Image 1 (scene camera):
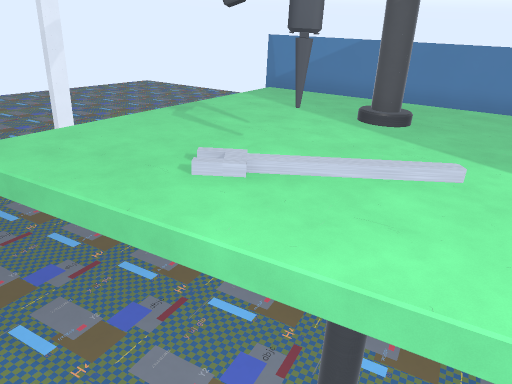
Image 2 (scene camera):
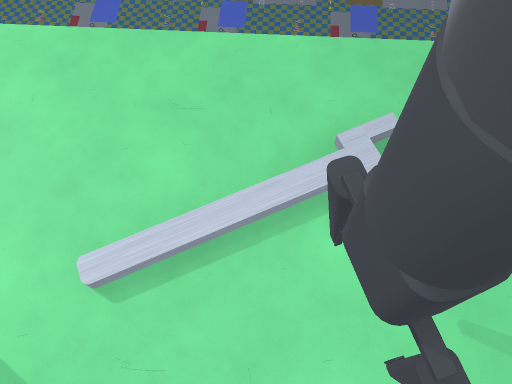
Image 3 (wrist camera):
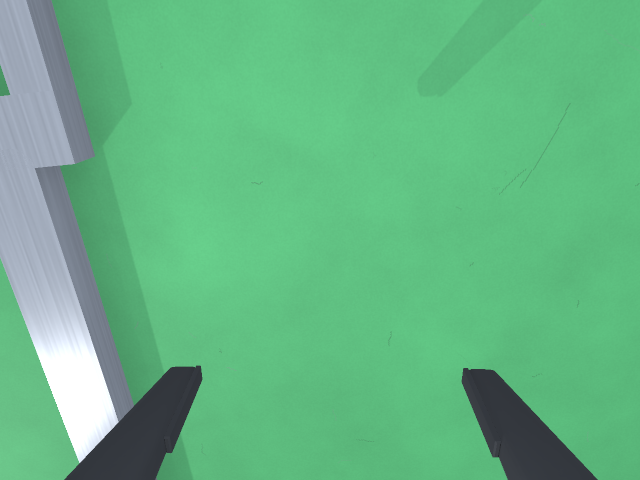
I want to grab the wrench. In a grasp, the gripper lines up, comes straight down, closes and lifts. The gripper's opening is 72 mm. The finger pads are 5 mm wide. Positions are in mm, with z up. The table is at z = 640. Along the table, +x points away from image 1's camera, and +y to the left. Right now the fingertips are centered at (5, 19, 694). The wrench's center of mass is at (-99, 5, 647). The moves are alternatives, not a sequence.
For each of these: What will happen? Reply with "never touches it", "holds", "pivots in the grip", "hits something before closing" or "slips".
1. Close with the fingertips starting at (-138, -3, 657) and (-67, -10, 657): never touches it
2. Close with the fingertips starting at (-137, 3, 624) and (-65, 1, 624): hits something before closing
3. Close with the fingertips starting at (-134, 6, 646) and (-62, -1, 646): holds
